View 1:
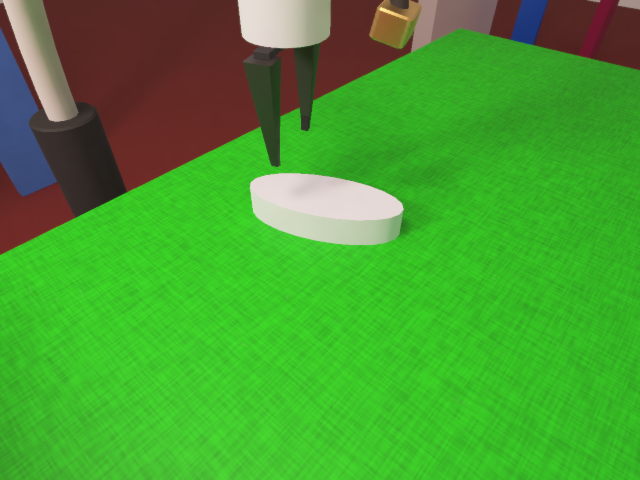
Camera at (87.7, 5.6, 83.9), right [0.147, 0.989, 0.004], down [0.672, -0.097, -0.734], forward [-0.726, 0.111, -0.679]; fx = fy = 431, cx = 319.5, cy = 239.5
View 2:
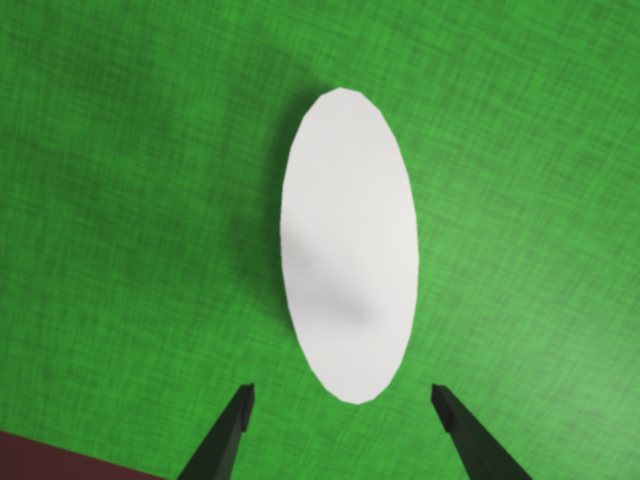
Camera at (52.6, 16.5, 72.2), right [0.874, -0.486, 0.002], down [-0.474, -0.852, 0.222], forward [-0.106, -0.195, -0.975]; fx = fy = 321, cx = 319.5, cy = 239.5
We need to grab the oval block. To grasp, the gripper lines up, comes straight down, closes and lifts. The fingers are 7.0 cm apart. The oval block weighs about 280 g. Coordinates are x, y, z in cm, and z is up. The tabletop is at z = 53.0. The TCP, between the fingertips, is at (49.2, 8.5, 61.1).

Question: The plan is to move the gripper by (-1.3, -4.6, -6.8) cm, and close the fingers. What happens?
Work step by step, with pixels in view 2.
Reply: Open fingertips: (296, 382) and (407, 382)
Their height above the table: 1.3 cm
Way in: clear.
The fingers overlap it by 2.1 cm from their tips.
They meet a corner or a slope.
That's too steep for friction to hold.
Answer: It slips out as the fingers close.
